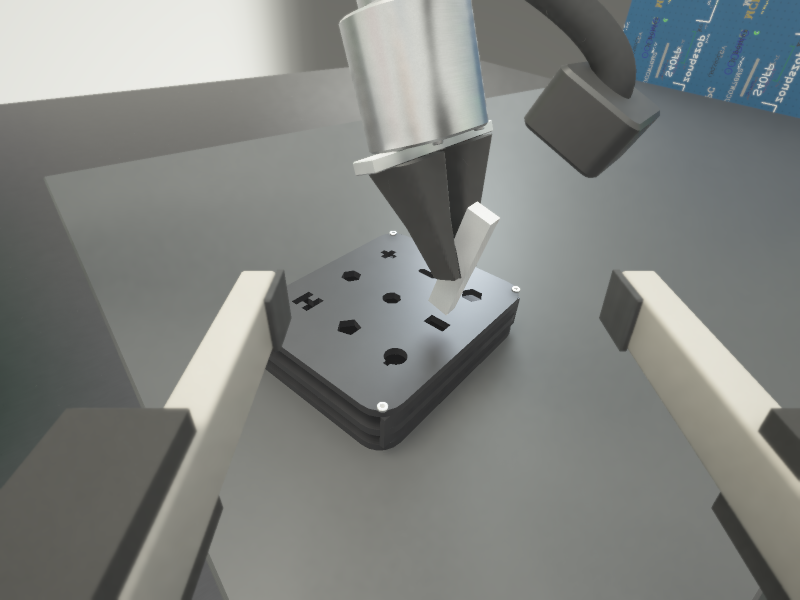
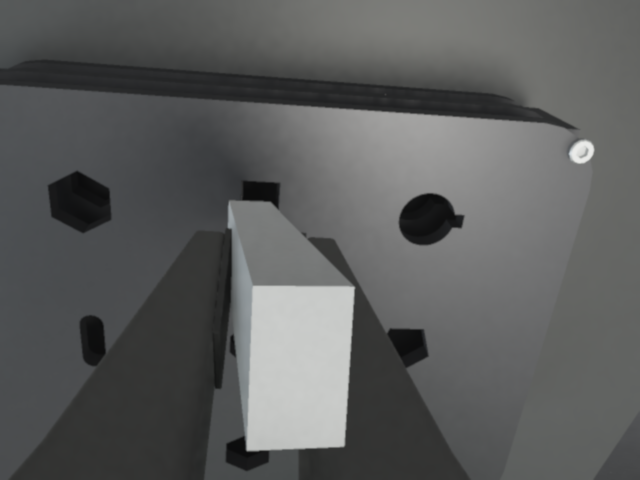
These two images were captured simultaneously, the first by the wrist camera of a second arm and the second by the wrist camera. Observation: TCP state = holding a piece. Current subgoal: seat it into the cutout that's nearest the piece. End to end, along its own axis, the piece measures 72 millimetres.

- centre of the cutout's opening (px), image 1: (437, 323)
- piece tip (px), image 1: (441, 304)
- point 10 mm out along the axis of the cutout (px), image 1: (438, 310)
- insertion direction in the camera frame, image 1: [-0.05, 0.79, 0.61]
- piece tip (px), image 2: (248, 235)
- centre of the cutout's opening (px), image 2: (259, 211)
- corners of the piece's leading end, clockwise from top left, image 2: (228, 200), (270, 201), (267, 269), (226, 268)
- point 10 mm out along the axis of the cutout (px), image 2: (259, 229)
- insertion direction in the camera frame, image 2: [-0.08, -0.43, 0.90]
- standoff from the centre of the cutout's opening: 13.0 mm
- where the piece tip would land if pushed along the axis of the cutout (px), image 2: (249, 211)
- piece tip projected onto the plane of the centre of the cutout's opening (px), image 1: (439, 321)
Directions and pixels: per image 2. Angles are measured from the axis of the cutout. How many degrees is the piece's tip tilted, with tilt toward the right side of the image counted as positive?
-4°
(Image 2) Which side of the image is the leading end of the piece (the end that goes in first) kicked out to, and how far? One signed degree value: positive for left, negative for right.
4°
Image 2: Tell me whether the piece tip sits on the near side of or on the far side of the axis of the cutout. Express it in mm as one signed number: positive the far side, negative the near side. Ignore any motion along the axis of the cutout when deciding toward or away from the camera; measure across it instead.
0.0
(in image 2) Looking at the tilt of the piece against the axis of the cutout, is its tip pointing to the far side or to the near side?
far side
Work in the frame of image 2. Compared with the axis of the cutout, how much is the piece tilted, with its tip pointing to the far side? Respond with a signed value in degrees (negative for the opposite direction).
16
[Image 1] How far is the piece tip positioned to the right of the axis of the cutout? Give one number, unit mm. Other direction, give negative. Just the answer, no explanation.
1.1
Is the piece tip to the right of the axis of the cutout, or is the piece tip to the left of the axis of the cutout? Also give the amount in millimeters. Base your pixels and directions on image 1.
right, 1.1 mm
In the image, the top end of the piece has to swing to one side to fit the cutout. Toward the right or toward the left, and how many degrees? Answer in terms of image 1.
Toward the left, 12°
